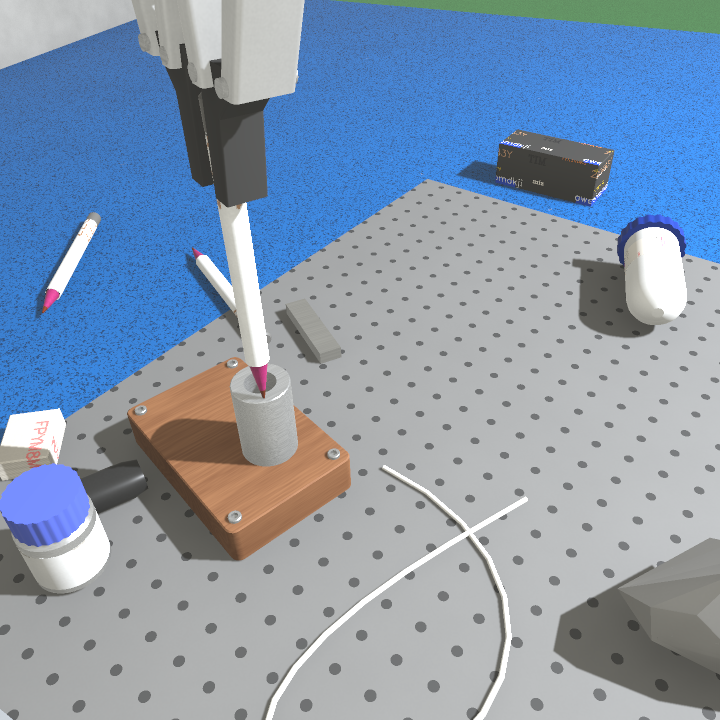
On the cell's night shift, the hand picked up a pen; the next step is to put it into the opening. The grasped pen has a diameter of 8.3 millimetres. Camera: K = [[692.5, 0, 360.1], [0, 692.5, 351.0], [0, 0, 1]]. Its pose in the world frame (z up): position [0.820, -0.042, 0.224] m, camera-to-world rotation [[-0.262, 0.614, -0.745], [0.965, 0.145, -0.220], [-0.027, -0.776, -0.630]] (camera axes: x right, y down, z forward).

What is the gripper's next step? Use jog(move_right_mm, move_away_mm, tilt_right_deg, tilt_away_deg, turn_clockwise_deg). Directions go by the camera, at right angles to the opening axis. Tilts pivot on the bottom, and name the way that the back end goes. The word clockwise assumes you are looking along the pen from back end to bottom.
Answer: jog(-0.5, 9.1, 0, 0, 0)

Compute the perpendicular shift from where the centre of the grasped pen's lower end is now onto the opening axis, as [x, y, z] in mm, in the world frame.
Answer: [-7.9, -4.7, 0.0]

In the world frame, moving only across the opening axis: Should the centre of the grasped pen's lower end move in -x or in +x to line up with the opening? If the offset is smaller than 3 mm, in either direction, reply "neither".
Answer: -x

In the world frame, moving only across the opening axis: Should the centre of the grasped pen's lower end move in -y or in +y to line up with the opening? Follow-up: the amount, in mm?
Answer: -y, 4.7 mm
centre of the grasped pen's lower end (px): (263, 397)
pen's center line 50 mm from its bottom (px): (244, 282)
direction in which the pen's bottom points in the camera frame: [0.03, 0.78, 0.63]
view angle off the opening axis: 49°

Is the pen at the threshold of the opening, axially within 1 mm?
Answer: yes
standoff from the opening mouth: 0.2 mm
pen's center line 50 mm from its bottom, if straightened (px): (245, 282)
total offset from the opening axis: 9.2 mm
